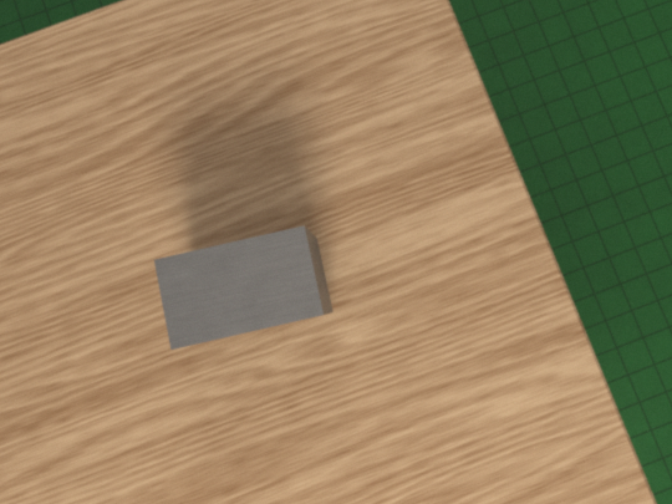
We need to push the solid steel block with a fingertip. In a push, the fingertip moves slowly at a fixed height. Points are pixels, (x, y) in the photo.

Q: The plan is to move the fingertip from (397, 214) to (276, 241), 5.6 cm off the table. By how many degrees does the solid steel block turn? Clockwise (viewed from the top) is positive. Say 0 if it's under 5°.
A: -13
